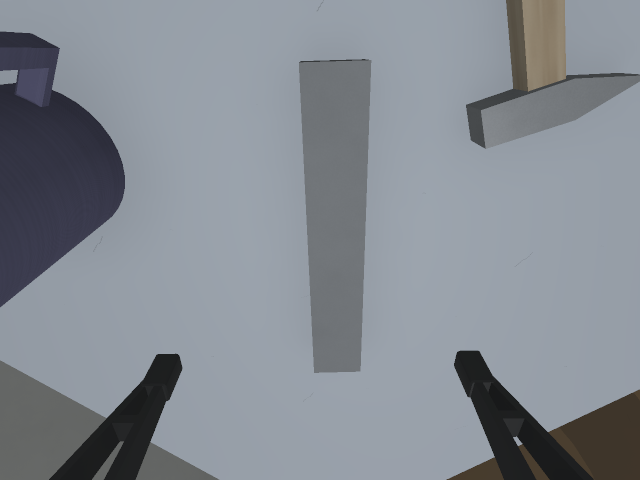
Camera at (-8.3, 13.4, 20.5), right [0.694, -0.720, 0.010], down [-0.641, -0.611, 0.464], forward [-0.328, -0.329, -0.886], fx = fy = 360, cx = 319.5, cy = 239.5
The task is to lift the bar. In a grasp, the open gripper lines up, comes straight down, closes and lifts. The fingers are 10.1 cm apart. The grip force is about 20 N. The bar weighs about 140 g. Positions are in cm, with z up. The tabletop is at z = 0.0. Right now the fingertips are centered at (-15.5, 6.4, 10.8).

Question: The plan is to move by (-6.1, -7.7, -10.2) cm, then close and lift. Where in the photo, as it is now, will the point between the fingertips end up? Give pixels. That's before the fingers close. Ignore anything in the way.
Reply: (335, 351)

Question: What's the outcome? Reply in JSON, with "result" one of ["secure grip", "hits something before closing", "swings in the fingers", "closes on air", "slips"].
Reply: {"result": "secure grip"}

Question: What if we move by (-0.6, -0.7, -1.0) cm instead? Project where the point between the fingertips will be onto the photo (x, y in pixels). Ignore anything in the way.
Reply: (320, 356)

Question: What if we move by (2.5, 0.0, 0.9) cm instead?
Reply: (370, 340)
